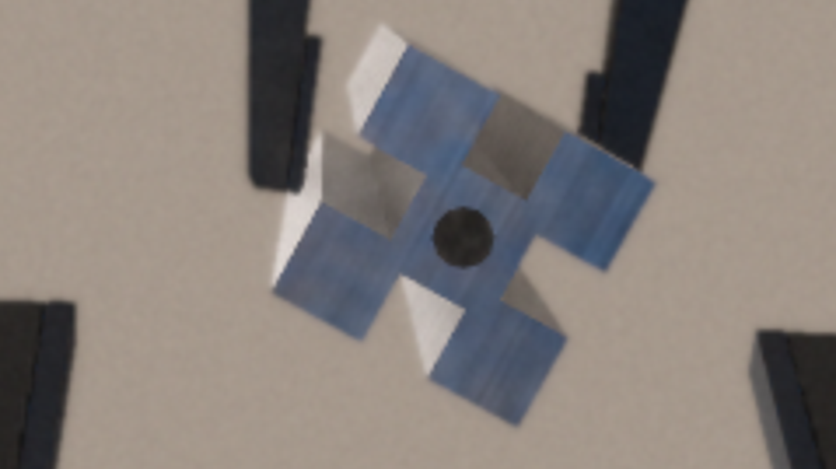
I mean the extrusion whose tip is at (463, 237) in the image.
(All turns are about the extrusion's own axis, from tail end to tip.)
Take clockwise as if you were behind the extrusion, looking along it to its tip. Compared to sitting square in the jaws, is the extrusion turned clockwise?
No
